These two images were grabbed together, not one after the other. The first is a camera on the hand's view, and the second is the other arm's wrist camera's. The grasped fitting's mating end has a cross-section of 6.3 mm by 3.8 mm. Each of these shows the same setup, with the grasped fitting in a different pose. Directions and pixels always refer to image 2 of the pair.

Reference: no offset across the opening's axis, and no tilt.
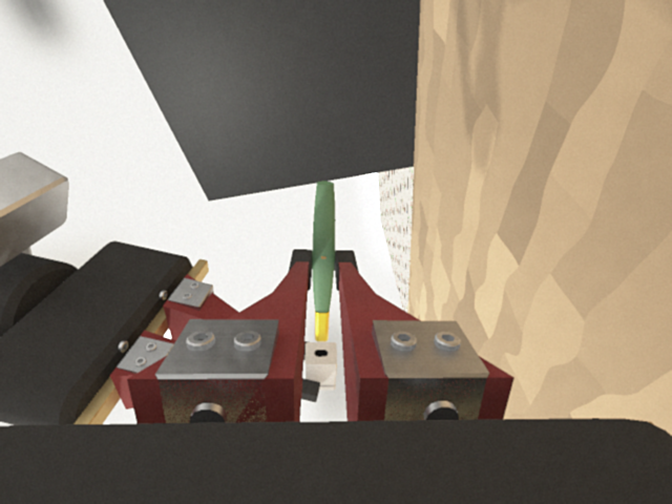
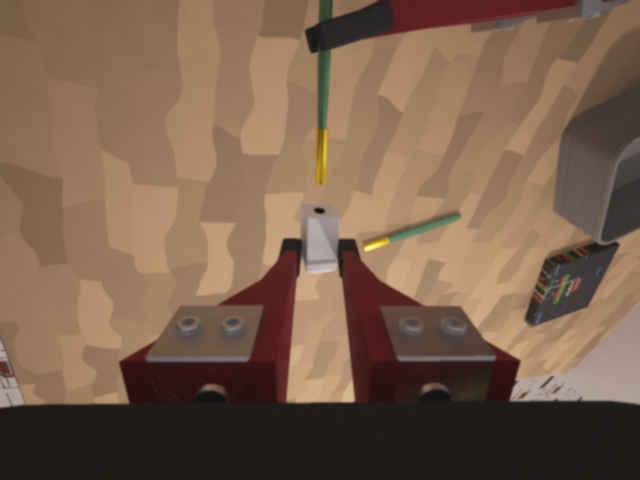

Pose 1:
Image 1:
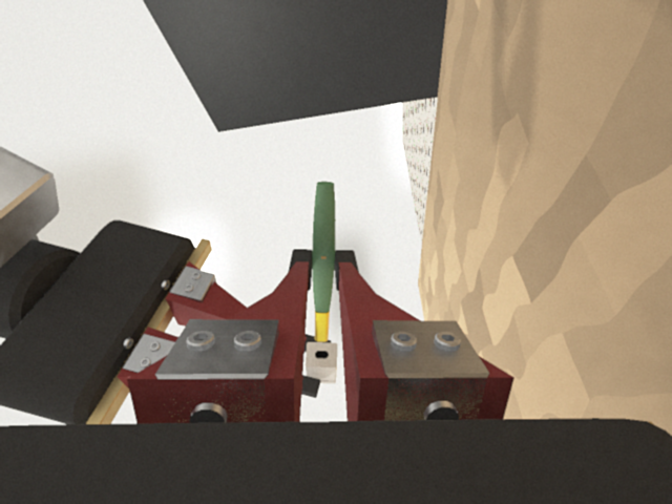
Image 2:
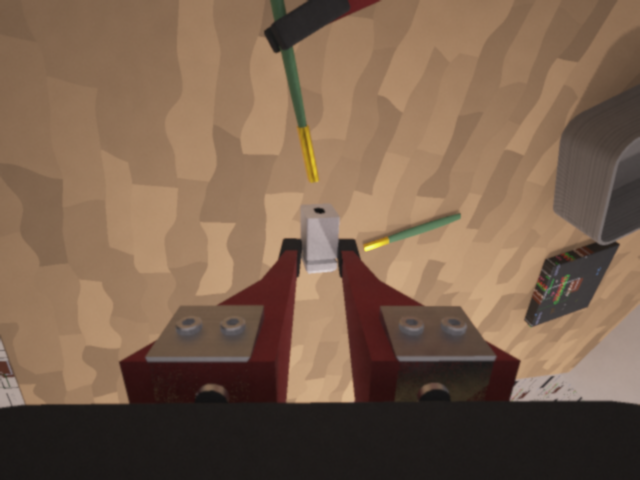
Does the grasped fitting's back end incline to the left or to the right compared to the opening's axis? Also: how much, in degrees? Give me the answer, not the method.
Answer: left, 12°
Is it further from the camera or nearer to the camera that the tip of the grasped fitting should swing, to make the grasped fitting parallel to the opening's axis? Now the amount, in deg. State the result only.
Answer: nearer, 2°
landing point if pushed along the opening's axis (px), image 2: x=312, y=211

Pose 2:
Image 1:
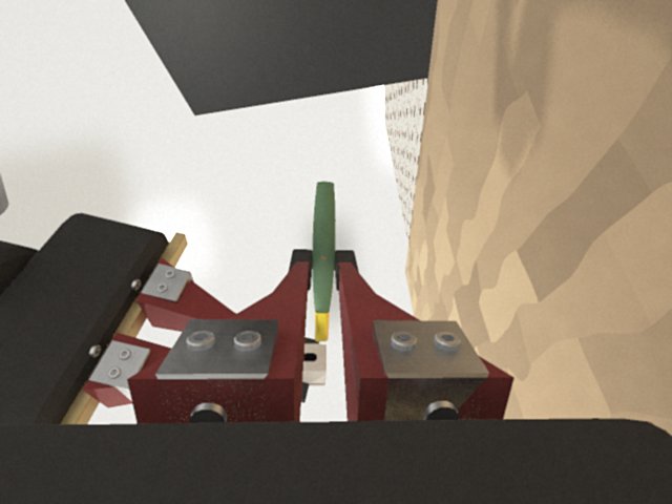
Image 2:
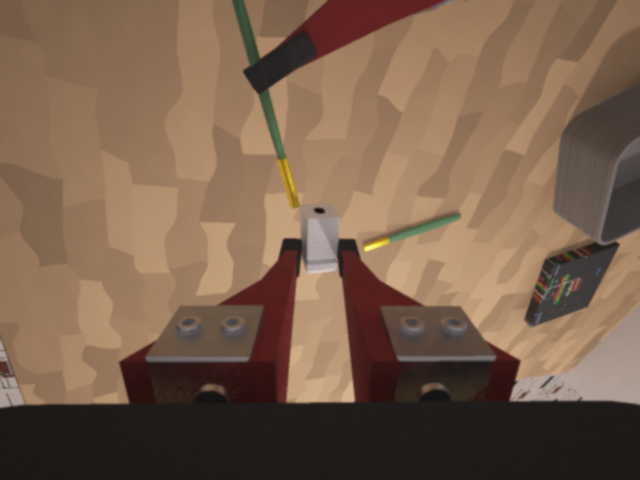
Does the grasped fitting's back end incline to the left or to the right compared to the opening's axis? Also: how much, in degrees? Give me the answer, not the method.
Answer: left, 14°
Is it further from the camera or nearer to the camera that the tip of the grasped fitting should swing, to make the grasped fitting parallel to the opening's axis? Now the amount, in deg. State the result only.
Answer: nearer, 3°
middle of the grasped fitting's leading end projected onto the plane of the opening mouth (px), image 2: x=294, y=207

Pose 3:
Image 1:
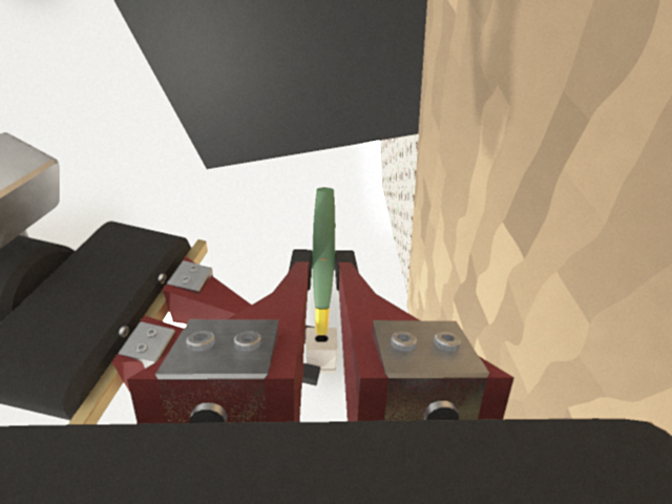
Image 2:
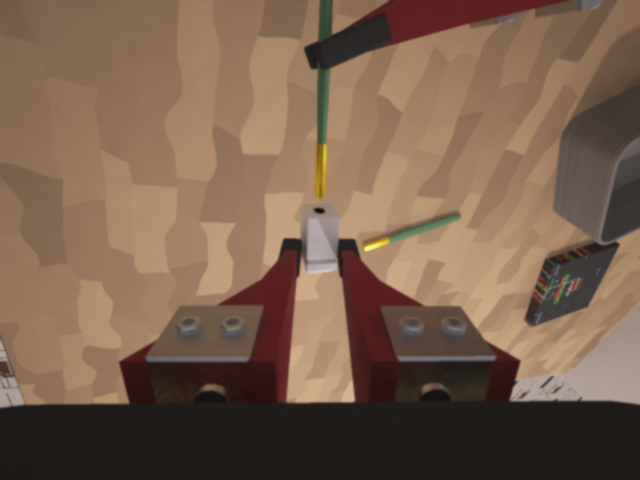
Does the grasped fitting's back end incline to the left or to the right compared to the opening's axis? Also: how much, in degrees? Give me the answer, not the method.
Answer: 0°
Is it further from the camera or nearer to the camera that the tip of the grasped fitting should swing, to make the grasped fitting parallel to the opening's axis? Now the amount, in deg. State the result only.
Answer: 0°
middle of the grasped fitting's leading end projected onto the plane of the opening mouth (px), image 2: x=319, y=210

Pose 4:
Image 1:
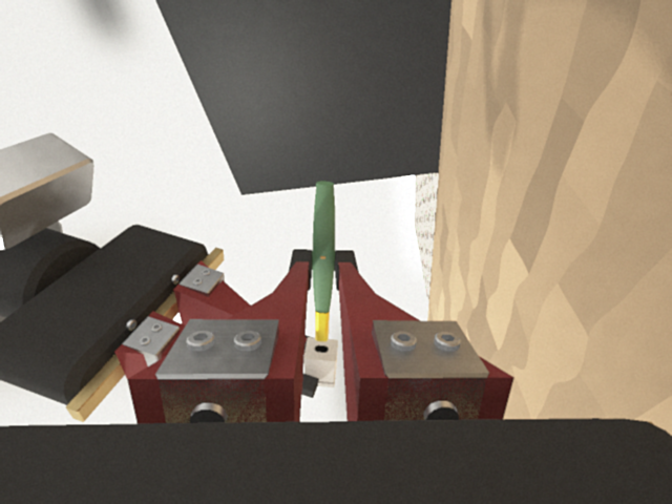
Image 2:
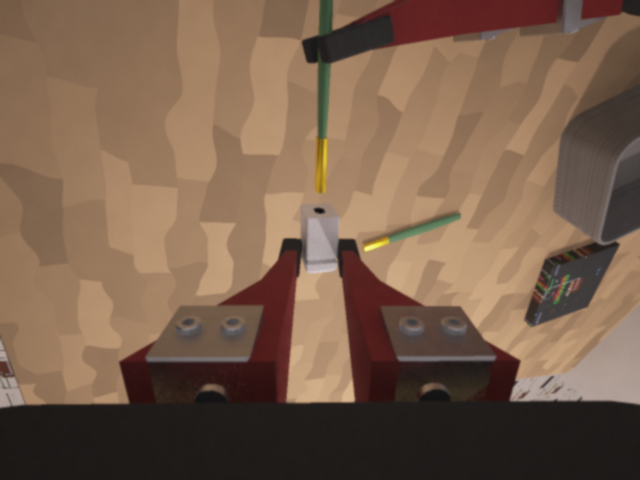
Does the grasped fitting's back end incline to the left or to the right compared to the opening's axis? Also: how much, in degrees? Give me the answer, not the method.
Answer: 0°
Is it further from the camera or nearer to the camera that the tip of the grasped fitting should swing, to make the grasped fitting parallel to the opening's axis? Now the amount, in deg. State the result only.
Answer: 0°
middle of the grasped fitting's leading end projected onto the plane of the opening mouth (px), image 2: x=319, y=210

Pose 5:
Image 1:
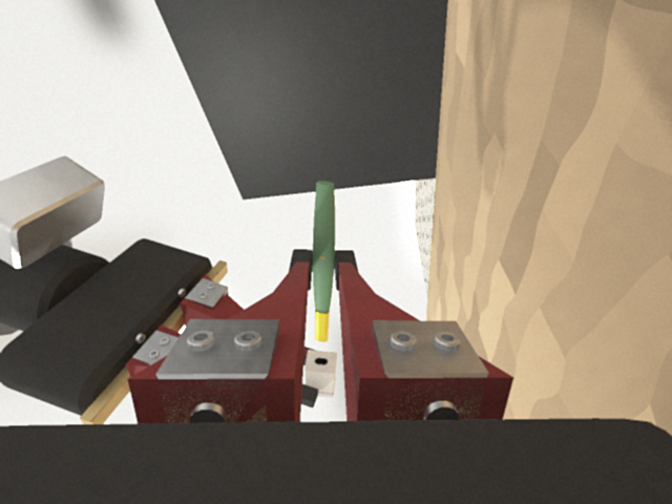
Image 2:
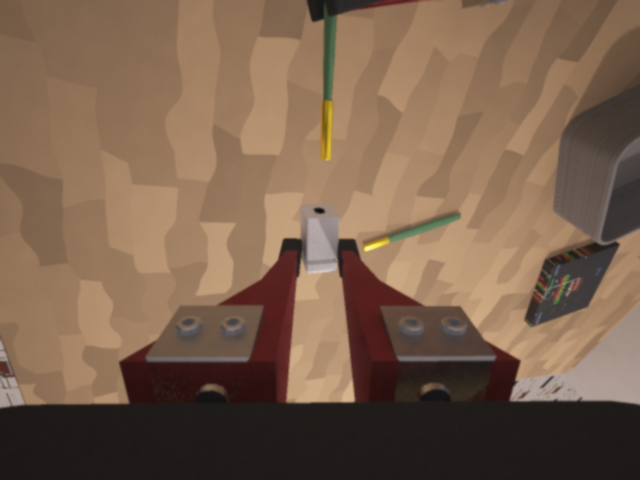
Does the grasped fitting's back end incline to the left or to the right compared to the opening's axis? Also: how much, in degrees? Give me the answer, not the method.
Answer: 0°
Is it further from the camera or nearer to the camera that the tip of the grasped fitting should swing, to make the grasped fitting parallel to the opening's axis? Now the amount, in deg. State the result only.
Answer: 0°
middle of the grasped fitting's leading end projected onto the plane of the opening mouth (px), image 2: x=323, y=210
